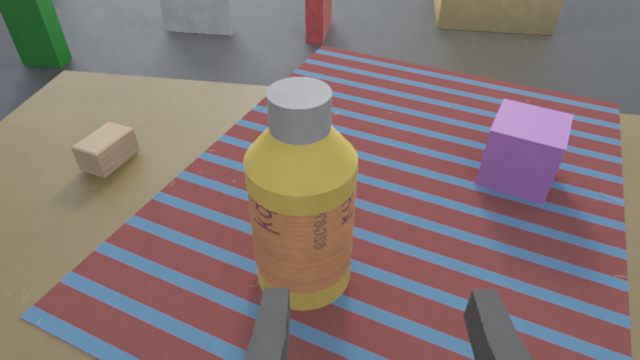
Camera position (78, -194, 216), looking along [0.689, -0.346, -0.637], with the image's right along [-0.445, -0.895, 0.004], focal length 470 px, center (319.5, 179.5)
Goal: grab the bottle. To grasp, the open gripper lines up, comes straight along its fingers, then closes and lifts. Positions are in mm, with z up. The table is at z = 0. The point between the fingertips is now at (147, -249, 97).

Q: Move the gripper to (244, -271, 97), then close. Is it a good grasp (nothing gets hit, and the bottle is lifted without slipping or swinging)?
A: Yes.
